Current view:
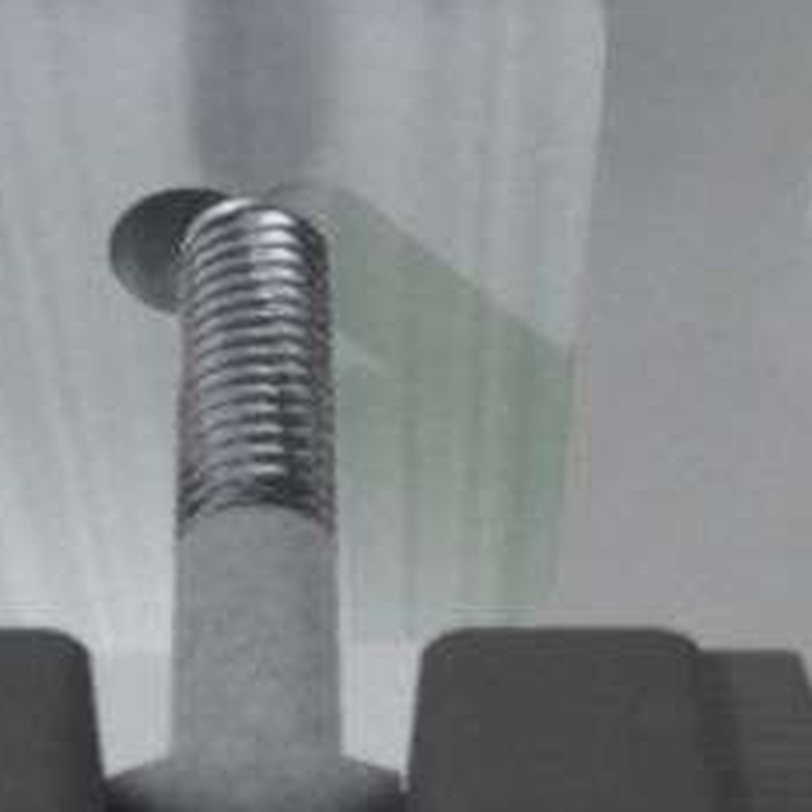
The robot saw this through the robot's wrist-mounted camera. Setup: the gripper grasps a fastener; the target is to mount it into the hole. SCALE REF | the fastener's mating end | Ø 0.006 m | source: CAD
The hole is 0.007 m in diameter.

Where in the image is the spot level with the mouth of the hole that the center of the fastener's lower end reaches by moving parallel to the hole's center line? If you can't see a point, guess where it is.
(255, 197)

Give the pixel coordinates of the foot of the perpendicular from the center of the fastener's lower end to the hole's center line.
(190, 307)

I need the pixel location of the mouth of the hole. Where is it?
(191, 254)

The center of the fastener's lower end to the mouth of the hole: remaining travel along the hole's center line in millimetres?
3 mm

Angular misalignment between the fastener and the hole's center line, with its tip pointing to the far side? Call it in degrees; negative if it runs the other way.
0

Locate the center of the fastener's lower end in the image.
(255, 251)

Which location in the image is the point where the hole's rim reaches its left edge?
(107, 252)

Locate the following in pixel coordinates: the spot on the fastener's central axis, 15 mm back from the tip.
(255, 548)

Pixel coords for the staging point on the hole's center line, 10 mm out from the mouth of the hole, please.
(187, 435)

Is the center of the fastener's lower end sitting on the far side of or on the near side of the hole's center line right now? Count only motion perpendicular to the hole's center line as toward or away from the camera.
near side

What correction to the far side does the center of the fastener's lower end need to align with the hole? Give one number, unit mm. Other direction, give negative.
3

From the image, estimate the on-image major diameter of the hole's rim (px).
168

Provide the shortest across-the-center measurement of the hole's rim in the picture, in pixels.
129

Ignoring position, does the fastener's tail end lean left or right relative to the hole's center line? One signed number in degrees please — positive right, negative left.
0

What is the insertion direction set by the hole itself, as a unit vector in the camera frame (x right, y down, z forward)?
[0.00, -0.86, 0.51]

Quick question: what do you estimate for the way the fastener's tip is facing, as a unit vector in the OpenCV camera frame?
[0.00, -0.86, 0.51]

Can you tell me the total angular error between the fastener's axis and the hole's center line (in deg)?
0

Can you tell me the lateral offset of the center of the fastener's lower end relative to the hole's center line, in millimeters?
4
